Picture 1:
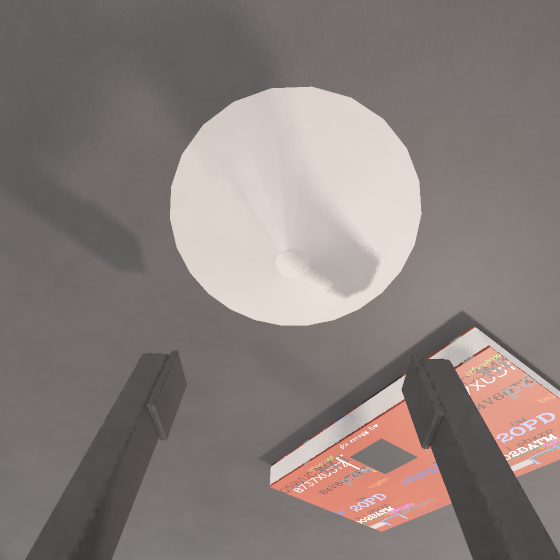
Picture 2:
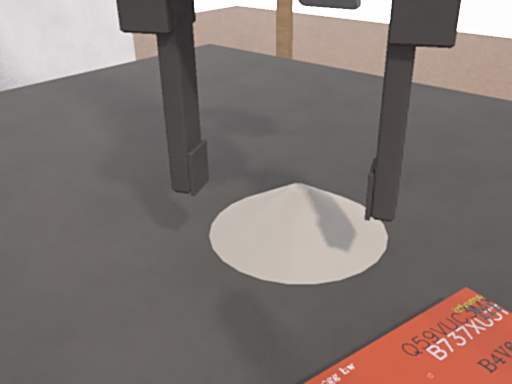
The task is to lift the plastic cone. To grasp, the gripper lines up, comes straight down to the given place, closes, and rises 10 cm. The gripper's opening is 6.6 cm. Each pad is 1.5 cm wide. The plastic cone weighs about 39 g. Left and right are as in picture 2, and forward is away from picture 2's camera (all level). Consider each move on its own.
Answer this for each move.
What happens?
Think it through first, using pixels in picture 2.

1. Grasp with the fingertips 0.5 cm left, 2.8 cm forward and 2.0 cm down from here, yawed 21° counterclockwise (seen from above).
Open fingertips: [193, 211] and [338, 205]
Their height above the table: 1.2 cm
Way in: a finger hits the plastic cone at [339, 203].
Answer: A finger hits the plastic cone on the way in.

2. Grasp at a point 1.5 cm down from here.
Open fingertips: [204, 220] and [363, 245]
Their height above the table: 1.7 cm
Way in: clear.
Between the pads: nothing. They close 0.6 cm short of it.
Answer: The fingers miss it, and close on air.
